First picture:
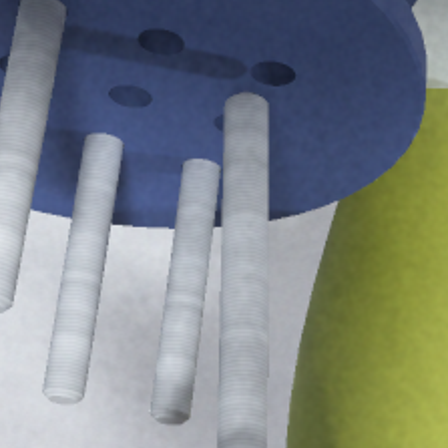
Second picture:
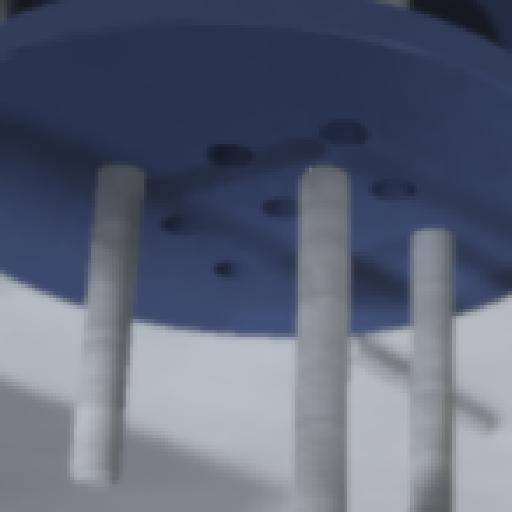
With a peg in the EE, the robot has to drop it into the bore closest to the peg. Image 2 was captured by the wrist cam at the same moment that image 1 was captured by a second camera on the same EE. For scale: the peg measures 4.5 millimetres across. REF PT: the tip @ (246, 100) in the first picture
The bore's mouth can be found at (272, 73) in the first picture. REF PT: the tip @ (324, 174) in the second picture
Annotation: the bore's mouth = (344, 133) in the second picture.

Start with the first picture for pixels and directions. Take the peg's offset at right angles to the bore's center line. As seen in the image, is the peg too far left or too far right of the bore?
Too far left
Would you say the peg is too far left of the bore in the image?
Yes
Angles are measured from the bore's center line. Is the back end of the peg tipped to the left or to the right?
right
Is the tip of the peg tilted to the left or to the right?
The tip is tilted to the left.
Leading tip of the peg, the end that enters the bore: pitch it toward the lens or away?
Toward the lens
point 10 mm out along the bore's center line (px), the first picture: (263, 159)
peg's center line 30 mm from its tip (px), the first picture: (243, 372)
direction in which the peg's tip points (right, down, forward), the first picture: [0.00, -0.90, 0.44]
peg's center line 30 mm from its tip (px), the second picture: (320, 472)
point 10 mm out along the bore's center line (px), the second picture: (341, 230)
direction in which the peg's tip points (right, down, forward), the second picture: [0.00, -0.90, 0.44]
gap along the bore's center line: 3.4 mm
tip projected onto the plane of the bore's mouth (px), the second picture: (326, 141)
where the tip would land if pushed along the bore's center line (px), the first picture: (250, 71)
